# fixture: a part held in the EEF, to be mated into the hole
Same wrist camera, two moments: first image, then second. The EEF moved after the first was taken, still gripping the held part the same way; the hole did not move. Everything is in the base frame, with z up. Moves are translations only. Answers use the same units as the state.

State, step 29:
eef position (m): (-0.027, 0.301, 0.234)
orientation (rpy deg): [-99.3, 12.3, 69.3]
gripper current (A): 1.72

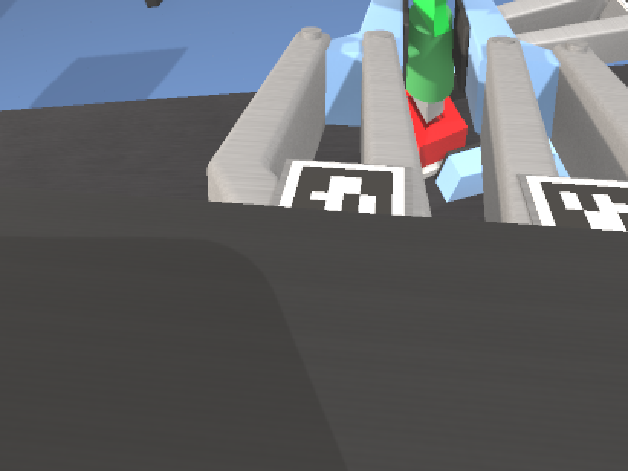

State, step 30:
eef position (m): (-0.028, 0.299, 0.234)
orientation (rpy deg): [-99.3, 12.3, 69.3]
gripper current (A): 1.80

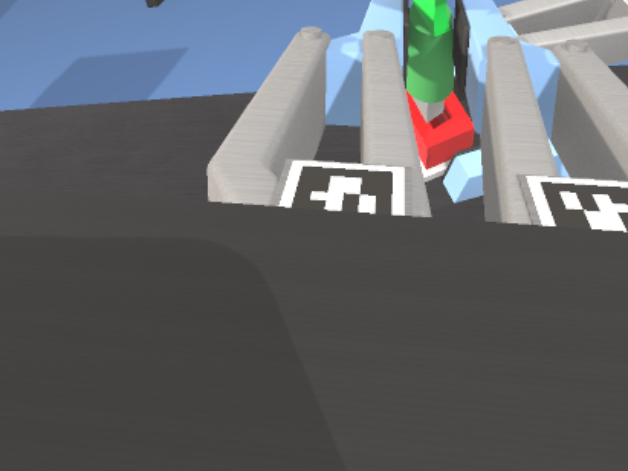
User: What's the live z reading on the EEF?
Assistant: 0.234 m
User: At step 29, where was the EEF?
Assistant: (-0.027, 0.301, 0.234)
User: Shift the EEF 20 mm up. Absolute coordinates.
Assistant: (-0.028, 0.299, 0.254)
